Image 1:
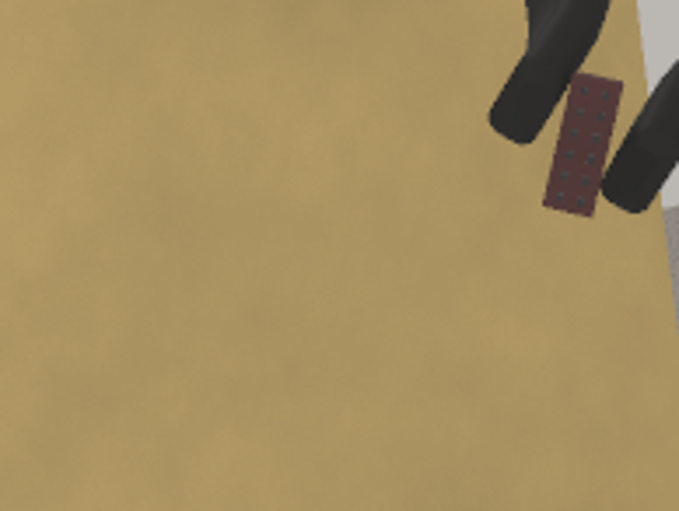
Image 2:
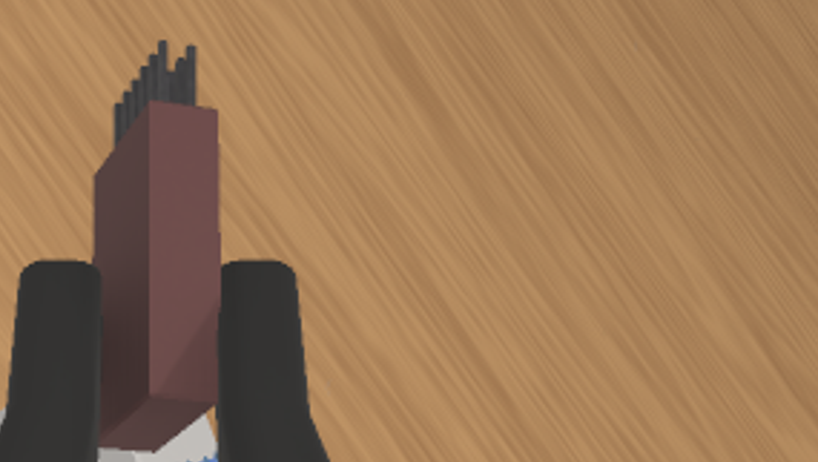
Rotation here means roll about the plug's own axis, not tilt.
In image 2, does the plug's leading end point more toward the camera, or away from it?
Away

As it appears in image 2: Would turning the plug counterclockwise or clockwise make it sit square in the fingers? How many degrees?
Counterclockwise, 18°
